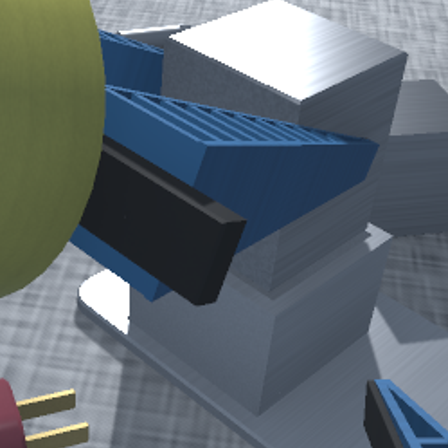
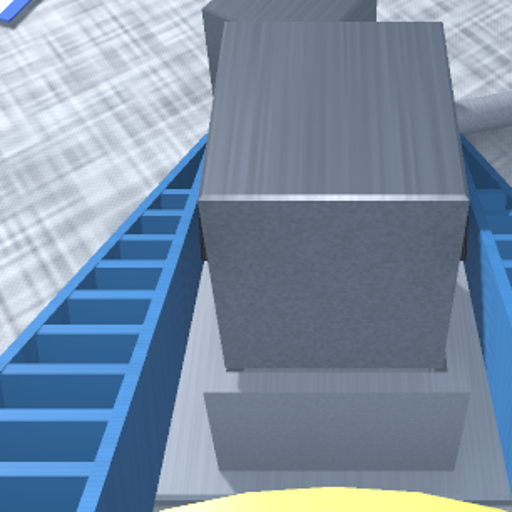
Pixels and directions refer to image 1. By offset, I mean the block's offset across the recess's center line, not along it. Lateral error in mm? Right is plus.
-1.2 mm
